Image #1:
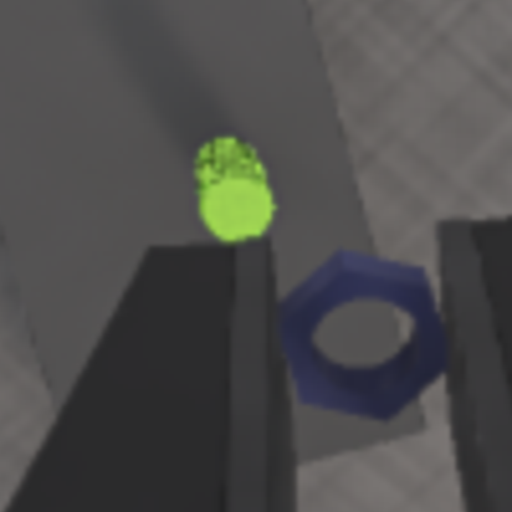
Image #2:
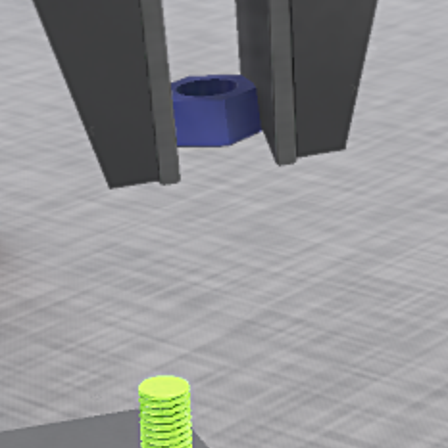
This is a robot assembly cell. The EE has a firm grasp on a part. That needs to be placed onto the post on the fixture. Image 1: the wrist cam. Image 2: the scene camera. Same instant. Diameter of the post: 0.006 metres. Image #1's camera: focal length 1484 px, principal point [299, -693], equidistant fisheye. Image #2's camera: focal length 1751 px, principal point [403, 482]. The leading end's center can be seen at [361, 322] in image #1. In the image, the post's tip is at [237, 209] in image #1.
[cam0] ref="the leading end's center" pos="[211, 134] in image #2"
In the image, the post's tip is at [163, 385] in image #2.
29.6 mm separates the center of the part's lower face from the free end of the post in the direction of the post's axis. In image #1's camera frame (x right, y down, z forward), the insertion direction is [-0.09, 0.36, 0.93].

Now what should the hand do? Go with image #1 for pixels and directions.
Tilt the part's tail end 4 deg right, pivoting on its leading end. Shift the part 6.3 mm left and 1.0 mm up in the image. Then guide it straight on.
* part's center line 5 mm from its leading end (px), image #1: [366, 346]
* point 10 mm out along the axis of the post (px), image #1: [244, 238]
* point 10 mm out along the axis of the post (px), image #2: [159, 304]
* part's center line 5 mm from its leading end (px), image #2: [206, 88]
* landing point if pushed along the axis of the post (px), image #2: [219, 385]
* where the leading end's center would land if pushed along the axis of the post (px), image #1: [313, 219]

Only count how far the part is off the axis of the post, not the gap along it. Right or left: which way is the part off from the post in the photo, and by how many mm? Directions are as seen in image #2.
Right, 6.3 mm

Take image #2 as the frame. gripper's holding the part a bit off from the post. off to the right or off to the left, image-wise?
to the right
